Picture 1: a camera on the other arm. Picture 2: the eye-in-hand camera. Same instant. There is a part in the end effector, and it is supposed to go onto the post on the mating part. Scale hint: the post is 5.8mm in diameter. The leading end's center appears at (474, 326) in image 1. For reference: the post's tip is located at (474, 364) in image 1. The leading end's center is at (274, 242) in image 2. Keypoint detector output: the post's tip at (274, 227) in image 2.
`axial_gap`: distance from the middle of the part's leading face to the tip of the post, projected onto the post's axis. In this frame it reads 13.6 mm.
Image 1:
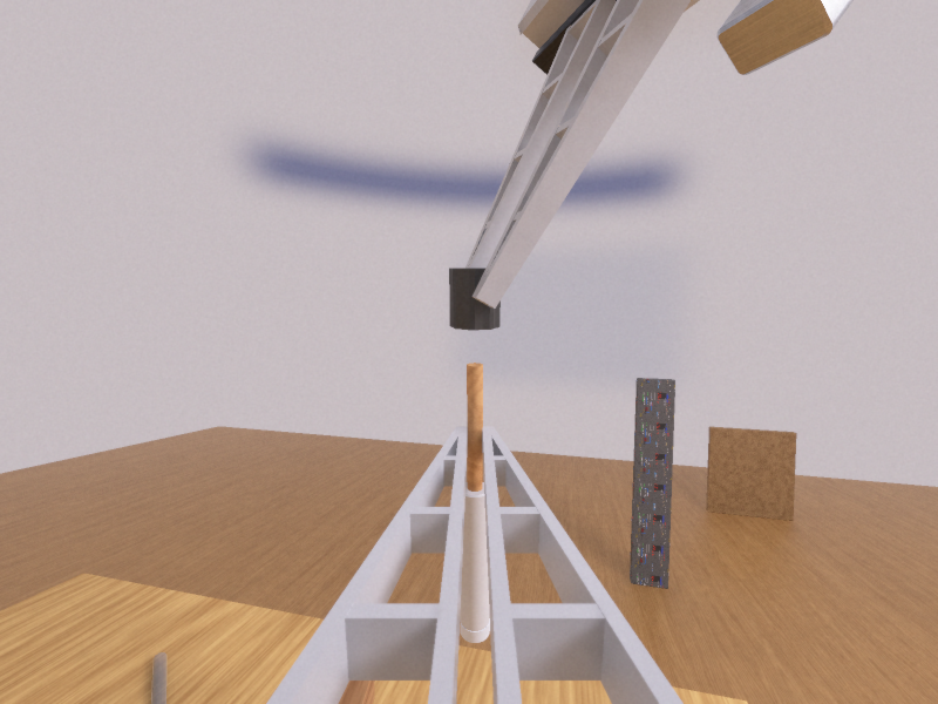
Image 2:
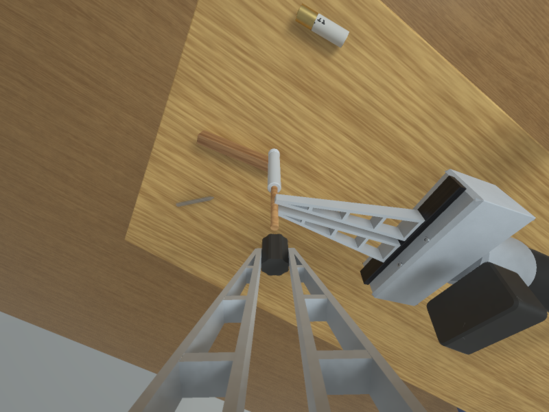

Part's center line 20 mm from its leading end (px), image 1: (474, 268)
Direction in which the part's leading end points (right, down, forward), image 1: [0.00, 0.98, 0.20]
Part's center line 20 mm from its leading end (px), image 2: (275, 267)
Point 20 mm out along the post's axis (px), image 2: (274, 249)
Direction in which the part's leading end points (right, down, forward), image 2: [-0.02, -0.64, 0.77]
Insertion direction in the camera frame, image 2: [-0.02, -0.64, 0.77]
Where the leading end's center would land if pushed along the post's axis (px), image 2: (274, 227)
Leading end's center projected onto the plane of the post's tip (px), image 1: (474, 364)
